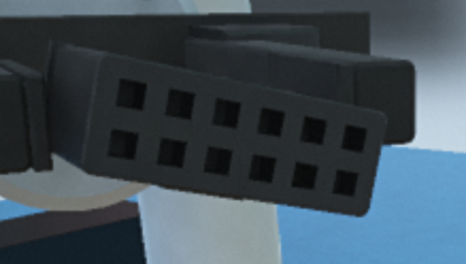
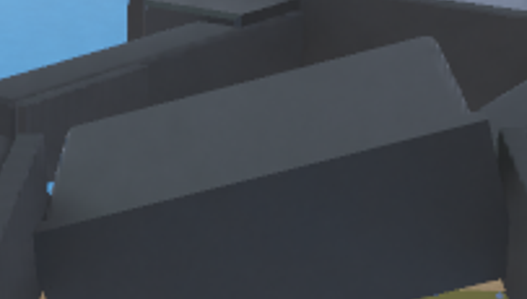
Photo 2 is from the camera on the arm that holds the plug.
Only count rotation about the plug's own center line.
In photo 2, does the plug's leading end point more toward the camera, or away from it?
away

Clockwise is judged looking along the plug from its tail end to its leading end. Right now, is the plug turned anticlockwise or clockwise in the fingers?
anticlockwise

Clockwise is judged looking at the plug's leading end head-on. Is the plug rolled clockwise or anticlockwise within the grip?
clockwise
